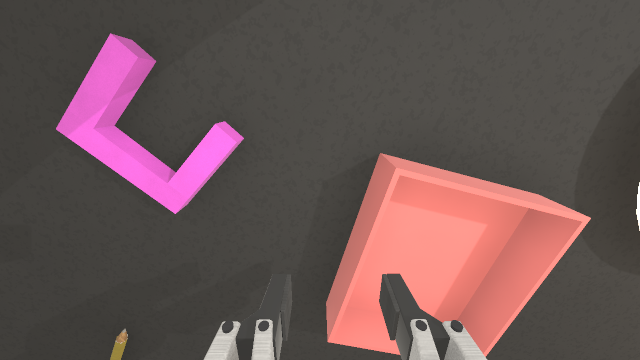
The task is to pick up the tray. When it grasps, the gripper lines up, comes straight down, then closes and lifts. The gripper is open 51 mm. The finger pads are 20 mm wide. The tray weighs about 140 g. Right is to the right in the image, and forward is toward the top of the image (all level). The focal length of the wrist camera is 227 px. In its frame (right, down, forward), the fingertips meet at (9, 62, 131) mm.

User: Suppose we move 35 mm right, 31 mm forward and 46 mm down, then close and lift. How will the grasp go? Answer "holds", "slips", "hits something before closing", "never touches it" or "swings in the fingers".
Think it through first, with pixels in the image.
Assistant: Open fingertips: (345, 203) and (416, 203)
Their height above the table: 31 mm
Way in: clear.
The fingers overlap it by 9 mm from their tips.
Width at the pads: 8 mm
Once gripped, the pads press on it head-on.
Weight: about 140 g
Center of mass: (428, 263), 87 mm horizontally from the middle of where it's gripped
The pads can hold that.
Answer: holds
